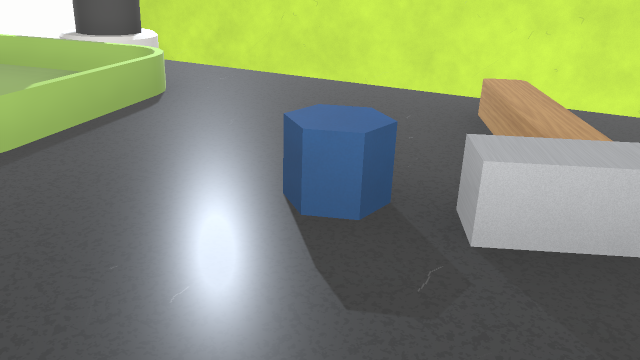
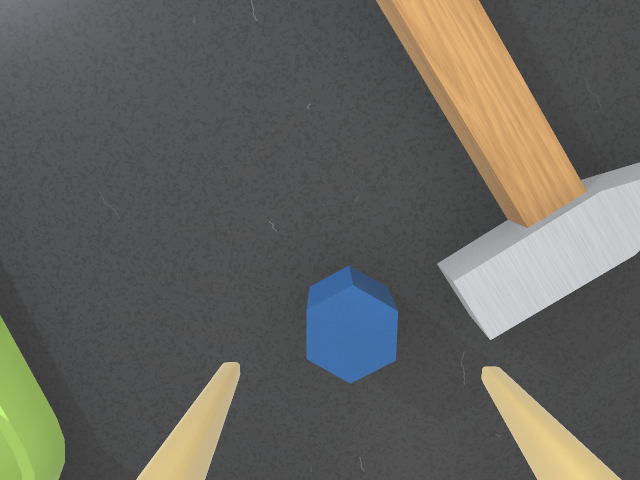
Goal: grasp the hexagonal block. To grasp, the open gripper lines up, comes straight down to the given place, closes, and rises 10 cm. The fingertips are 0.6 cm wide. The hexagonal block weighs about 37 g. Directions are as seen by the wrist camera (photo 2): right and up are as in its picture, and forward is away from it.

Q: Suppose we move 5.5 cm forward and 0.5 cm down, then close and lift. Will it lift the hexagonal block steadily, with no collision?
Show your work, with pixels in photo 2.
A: Open fingertips: (261, 346) and (435, 349)
Their height above the table: 3.8 cm
Way in: clear.
Between the pads: nothing. They close 0.5 cm short of it.
Answer: No
